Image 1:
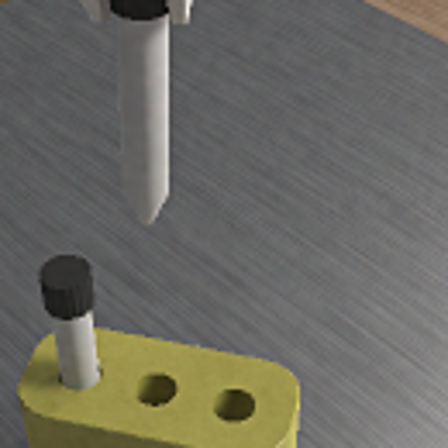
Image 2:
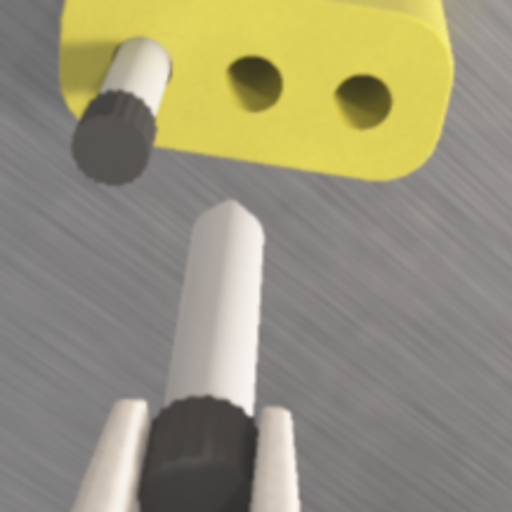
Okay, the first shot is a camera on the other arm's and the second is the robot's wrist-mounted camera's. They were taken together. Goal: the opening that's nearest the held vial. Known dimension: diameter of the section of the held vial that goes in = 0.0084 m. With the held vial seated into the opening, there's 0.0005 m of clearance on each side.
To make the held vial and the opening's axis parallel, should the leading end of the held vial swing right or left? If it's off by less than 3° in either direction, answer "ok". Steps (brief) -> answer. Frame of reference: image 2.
Leading end at [230, 207]
50 mm back along its center line: [201, 469]
If it were straight, that would be at [185, 472]
The difference has a component of 15.4 px right
At about 11.2 px/mm, that's 15.4 / 11.2 = 1.4 mm
Its back end leans asin(1.4 / 50) = 2° that way, so its leading end points left
=> ok
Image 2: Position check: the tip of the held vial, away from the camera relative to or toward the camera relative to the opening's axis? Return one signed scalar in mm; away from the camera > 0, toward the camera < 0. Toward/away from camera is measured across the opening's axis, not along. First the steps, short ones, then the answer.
Image 2: leading end at [230, 207], opening at [253, 84]
Image 1: leading end at [146, 222], opening at [155, 389]
Let g be the gap along the axis, d the offset away from image 2's camera, and s the offset to the right in image 2
s ≈ -0.2 mm
In image 2 it looks 15.3 mm out along the axis: 0.39 g + 0.92 d = 15.3
In image 1 it looks 31.5 mm out along the axis: 0.67 g - 0.69 d - 0.28 s = 31.5
Solving: g = 44.6 mm, d = -2.3 mm
=> -2.3
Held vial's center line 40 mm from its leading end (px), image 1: [142, 36]
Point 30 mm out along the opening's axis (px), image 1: [148, 287]
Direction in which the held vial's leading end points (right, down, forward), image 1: [-0.03, 0.60, 0.80]
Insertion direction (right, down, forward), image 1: [0.00, 0.60, 0.80]
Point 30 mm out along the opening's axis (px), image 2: [238, 170]
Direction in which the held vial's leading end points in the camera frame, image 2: [-0.01, -0.58, 0.81]
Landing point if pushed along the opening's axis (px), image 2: [253, 70]
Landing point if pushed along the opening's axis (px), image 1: [157, 381]
